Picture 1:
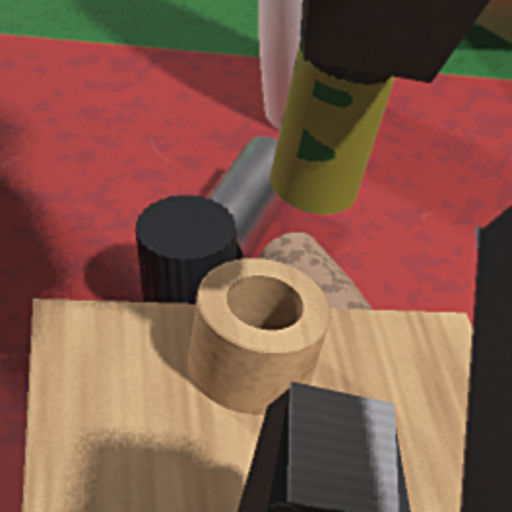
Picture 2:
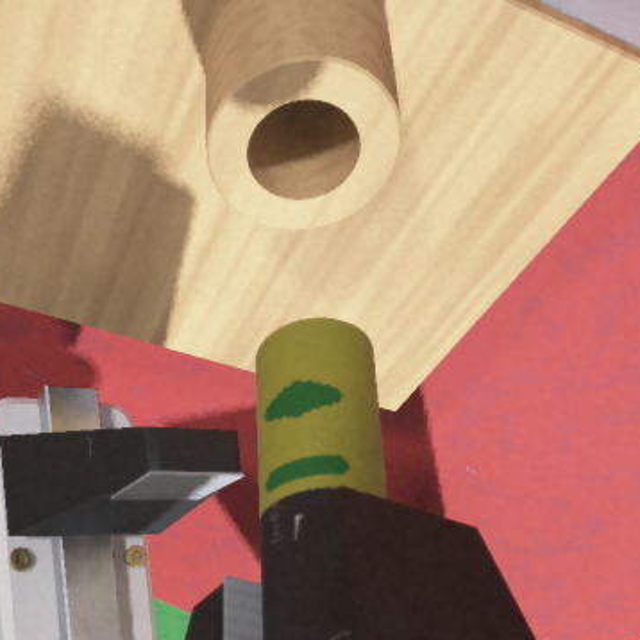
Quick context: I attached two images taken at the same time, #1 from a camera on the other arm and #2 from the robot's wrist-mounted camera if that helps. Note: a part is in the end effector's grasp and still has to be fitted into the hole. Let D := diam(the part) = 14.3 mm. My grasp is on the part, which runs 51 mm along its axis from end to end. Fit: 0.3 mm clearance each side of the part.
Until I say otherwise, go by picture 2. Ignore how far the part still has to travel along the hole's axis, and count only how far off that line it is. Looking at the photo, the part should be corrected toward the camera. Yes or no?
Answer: Yes
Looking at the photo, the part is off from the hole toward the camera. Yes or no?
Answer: No
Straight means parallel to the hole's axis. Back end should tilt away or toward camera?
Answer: toward
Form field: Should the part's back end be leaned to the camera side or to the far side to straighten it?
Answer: The back end should be leaned 2° to the camera side.
